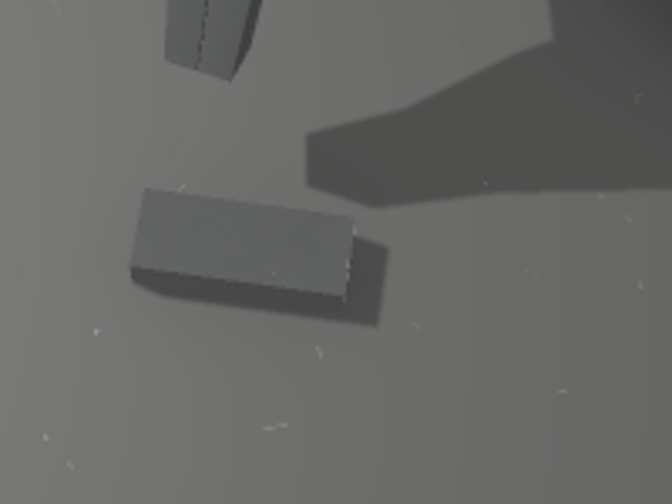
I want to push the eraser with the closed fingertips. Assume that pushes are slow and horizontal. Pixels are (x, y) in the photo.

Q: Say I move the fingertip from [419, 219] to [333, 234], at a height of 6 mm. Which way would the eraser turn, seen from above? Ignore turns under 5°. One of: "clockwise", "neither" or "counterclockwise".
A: neither

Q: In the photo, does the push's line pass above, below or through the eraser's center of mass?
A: Through it

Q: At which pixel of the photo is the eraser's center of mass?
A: [243, 250]

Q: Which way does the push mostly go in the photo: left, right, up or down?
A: left
